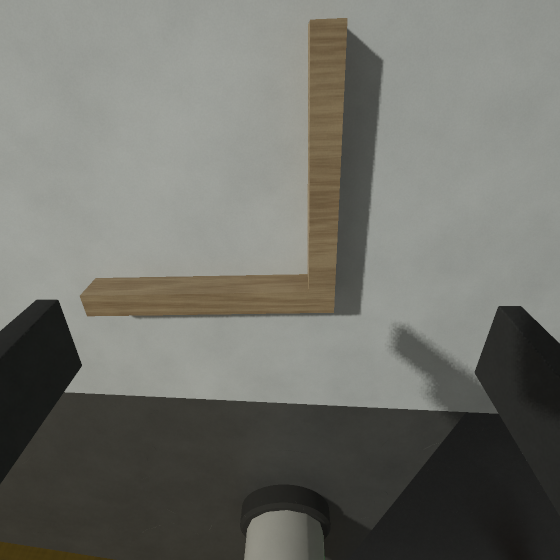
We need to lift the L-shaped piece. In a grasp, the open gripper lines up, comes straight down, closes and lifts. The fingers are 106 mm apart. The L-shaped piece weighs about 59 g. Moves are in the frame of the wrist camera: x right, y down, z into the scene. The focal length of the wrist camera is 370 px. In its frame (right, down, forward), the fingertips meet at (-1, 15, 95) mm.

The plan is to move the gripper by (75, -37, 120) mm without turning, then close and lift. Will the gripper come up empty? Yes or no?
Yes
